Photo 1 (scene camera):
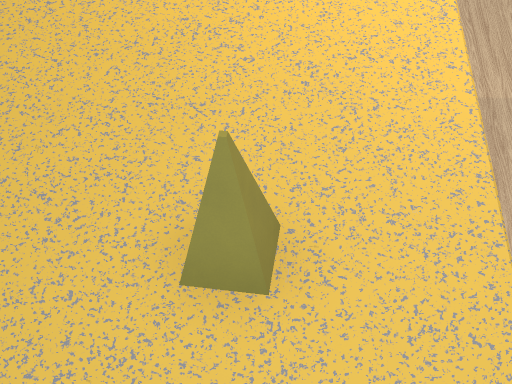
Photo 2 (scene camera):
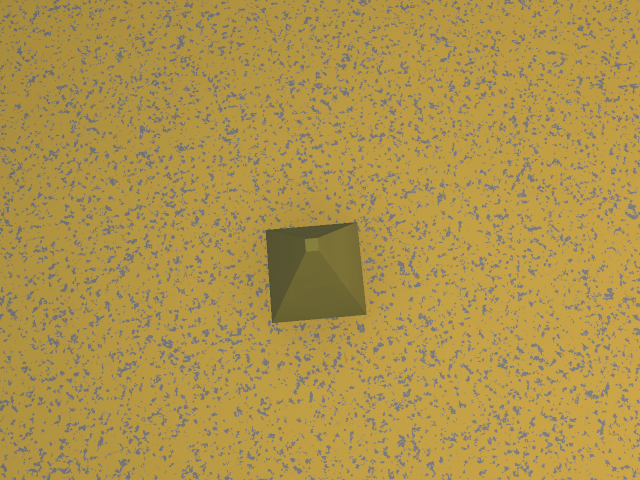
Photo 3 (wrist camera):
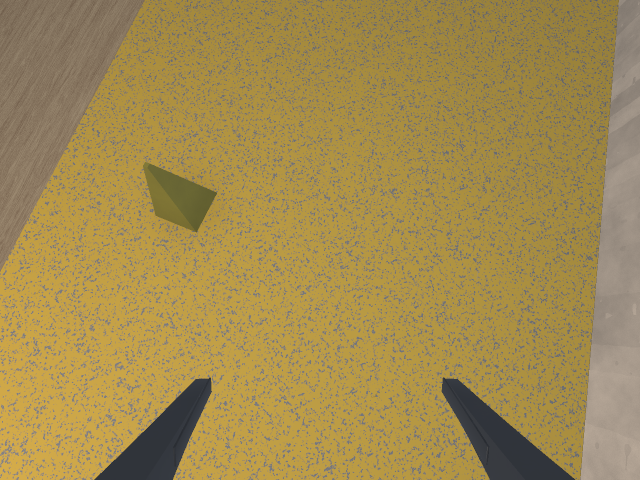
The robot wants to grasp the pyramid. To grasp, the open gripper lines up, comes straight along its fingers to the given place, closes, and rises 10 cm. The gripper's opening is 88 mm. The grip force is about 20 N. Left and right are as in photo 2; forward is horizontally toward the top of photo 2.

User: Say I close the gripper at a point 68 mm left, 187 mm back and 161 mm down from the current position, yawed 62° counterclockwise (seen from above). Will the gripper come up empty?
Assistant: No
